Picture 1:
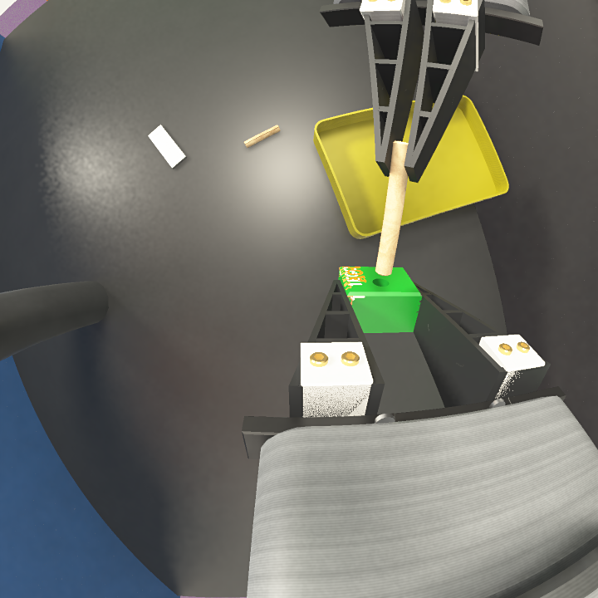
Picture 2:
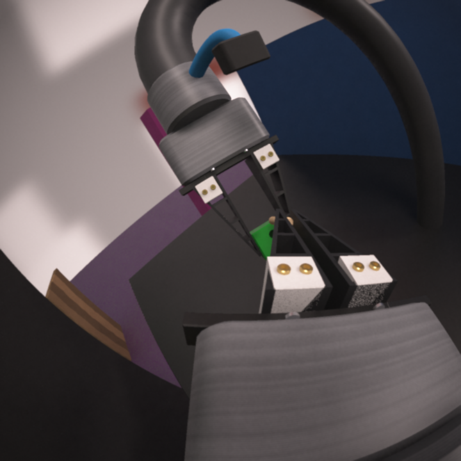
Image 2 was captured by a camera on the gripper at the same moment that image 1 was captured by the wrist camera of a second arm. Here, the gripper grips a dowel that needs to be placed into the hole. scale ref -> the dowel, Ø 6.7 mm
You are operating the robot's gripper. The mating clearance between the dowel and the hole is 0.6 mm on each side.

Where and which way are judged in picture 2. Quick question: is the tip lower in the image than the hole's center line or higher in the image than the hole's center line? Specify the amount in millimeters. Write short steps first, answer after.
Tip at (272, 220), hole at (273, 233)
Gap along the axis ≈ 11.0 mm
Pushed straight in, it lands at (269, 220)
Its miss has a component of 13.6 px up in the image
Scale that way ≈ 1.12 px/mm
Offset = 13.6 / 1.12 = 12.1 mm
Final answer: Higher, 12.1 mm
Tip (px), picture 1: (383, 272)
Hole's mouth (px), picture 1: (380, 282)
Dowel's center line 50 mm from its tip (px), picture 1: (402, 147)
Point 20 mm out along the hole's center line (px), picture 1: (386, 241)
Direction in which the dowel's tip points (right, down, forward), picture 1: [-0.04, 0.85, 0.53]
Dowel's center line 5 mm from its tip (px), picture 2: (273, 220)
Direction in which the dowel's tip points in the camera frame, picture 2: [-0.01, -0.07, 1.00]
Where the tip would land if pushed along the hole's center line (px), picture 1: (379, 296)
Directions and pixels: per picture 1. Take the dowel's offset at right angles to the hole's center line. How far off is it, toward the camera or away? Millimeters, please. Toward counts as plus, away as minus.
+12.7 mm
